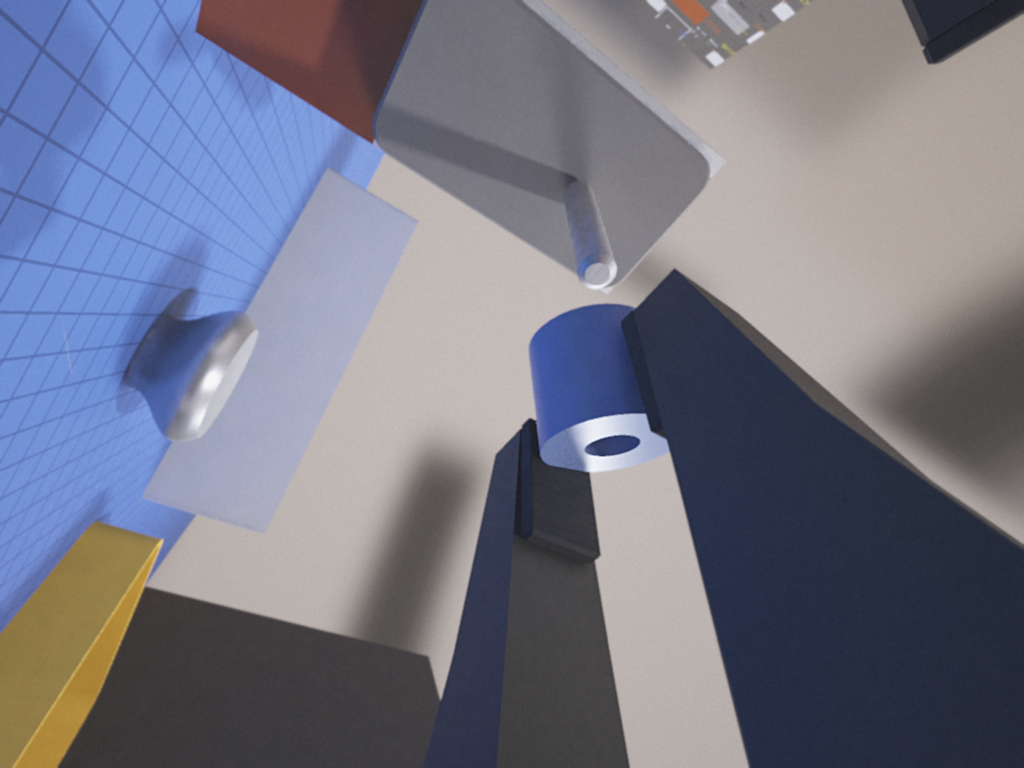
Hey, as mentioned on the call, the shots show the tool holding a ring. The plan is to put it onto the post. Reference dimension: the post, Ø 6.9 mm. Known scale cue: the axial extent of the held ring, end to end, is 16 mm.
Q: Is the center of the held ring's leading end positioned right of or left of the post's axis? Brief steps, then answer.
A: Leading end at [591, 342], post at [597, 274]
Gap along the axis ≈ 19.0 mm
Pushed straight on, it lands at [580, 279]
Its miss has a component of 18.1 px left
Scale that way ≈ 5.78 px/mm
Offset = 18.1 / 5.78 = 3.1 mm
=> Left
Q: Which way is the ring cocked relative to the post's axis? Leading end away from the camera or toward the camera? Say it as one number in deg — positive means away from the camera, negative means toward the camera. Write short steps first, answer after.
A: Leading end at [591, 342]
10 mm back along its center line: [603, 403]
If it were straight, that would be at [600, 387]
The difference has a component of 19.0 px away from the camera
At about 5.46 px/mm, that's 19.0 / 5.46 = 3.5 mm
Its rear end leans asin(3.5 / 10) = 20° that way, so its leading end points toward the camera
=> -20
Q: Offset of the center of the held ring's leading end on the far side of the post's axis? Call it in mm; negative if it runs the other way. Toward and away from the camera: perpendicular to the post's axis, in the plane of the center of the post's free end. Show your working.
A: Leading end at [591, 342], post at [597, 274]
Gap along the axis ≈ 19.0 mm
Pushed straight on, it lands at [580, 279]
Its miss has a component of 0.7 px away from the camera
Scale that way ≈ 5.03 px/mm
Offset = 0.7 / 5.03 = 0.1 mm
=> +0.1
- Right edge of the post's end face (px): [610, 271]
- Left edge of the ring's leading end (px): [529, 356]
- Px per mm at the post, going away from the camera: 5.1
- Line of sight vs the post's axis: 29°
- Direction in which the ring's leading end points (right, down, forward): [-0.09, -0.86, 0.50]
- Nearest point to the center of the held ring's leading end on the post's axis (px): [612, 337]
